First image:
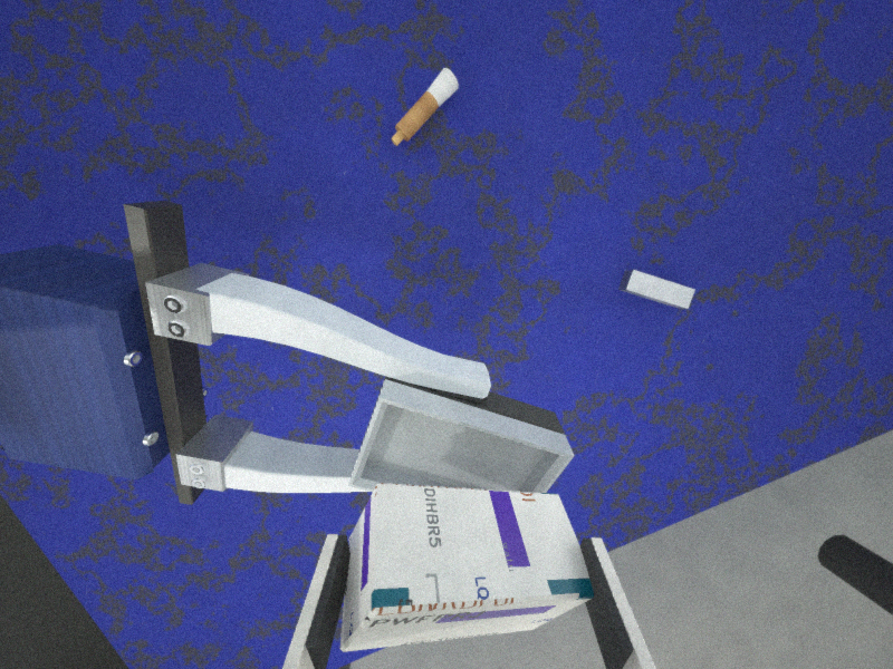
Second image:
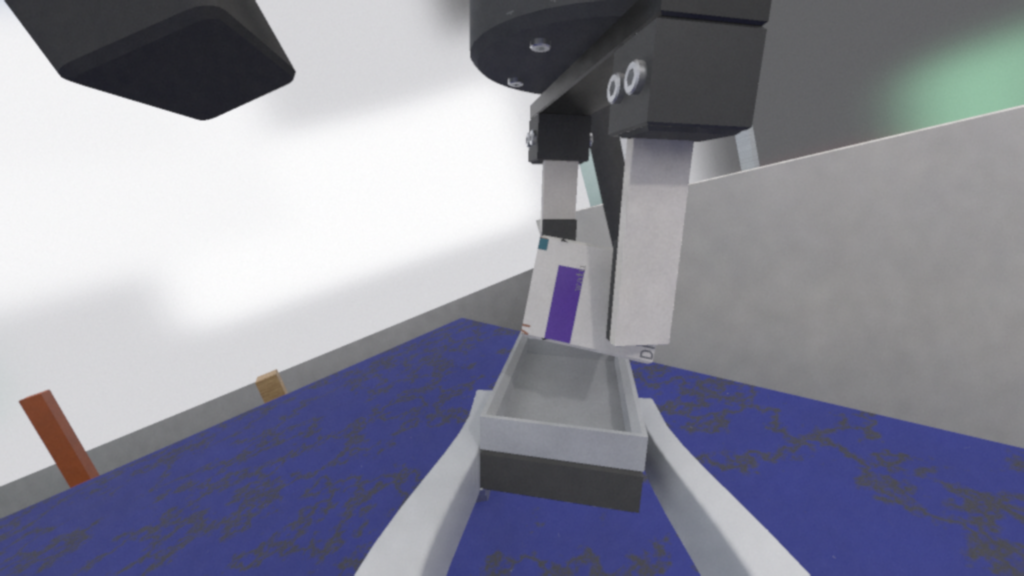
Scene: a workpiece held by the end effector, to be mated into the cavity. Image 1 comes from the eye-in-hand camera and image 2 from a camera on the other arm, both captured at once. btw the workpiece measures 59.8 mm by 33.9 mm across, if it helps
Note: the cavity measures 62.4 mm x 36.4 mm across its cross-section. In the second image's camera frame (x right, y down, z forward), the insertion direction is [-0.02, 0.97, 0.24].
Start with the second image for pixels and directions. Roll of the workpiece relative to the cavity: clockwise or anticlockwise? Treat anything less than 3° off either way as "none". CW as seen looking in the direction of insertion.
none
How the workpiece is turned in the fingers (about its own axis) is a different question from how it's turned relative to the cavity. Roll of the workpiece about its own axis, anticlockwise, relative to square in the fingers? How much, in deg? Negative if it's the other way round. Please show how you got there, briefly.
Across its leading end, its midline runs from (536, 324) to (633, 345)
Square in the fingers, that would run from (537, 326) to (627, 341)
So it's rolled about 22° clockwise
Final answer: -22
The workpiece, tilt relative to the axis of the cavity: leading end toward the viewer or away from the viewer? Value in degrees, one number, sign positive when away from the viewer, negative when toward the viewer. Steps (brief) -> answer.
If it were straight, the workpiece would be seen about 70° from end-on
It's seen about 83° from end-on
Its back end leans 83 - 70 = 13° away from the viewer, so its leading end points toward the viewer
Final answer: -13
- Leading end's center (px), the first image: (454, 514)
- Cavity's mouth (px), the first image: (457, 471)
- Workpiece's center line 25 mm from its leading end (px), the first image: (470, 613)
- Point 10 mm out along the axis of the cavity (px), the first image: (458, 496)
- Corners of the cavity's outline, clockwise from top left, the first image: (386, 408), (561, 459), (514, 522), (358, 482)
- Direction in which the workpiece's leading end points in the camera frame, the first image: [-0.14, -0.61, 0.78]
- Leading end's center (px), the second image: (583, 334)
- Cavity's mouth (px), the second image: (567, 369)
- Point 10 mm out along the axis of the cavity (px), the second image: (569, 341)
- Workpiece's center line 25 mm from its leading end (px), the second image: (598, 260)
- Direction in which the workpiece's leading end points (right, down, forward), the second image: [-0.19, 0.98, 0.05]
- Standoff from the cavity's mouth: 12.8 mm
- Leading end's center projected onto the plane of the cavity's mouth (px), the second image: (581, 370)
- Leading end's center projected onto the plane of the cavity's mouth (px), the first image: (454, 480)
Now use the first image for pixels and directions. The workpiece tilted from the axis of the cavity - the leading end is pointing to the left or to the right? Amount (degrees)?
Left, 8°
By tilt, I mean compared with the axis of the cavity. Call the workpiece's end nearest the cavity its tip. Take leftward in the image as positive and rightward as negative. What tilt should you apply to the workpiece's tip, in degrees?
-8°
